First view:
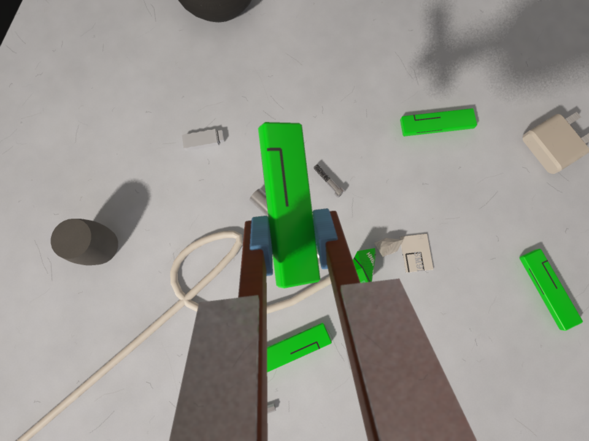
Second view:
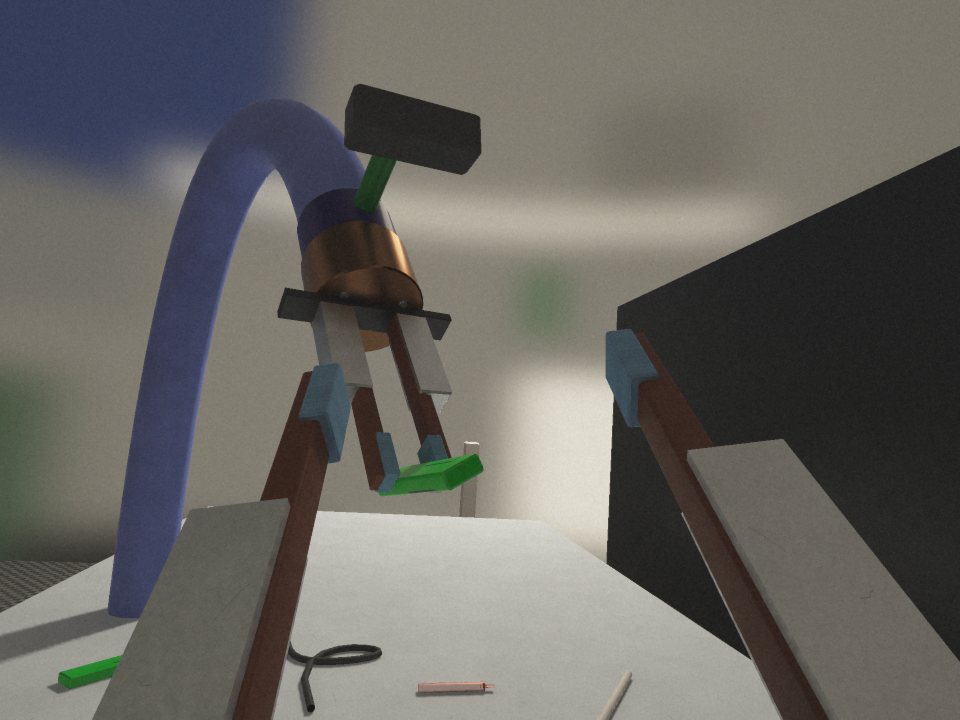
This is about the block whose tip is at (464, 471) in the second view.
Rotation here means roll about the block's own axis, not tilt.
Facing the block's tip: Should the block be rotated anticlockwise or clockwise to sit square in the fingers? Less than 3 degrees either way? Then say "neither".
clockwise
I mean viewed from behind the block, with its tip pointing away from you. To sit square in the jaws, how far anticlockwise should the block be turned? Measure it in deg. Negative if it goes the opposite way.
26
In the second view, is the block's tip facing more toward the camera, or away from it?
toward
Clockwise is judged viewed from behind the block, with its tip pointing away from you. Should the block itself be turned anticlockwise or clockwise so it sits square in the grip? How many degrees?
26 degrees anticlockwise
